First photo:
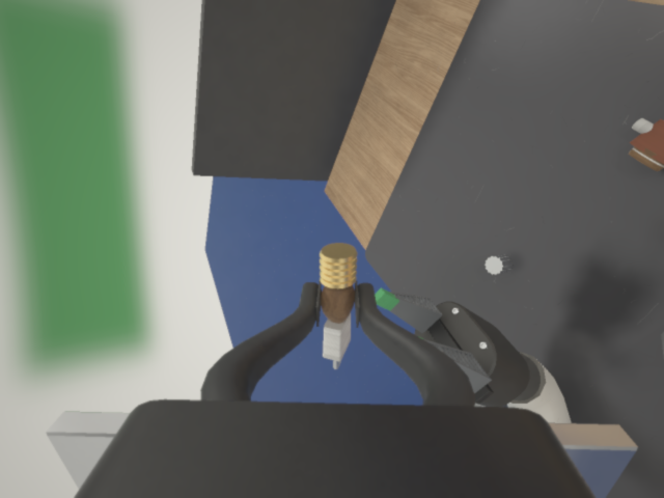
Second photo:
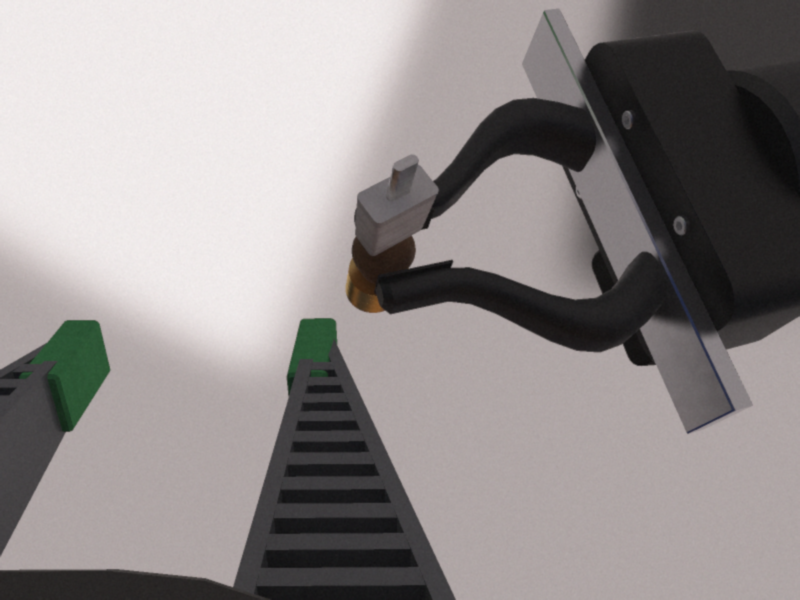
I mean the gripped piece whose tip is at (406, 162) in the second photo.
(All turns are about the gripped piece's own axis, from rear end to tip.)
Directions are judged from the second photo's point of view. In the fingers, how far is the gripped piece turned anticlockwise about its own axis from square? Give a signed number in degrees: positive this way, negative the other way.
18
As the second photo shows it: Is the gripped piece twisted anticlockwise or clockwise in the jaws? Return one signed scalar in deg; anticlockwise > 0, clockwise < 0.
18
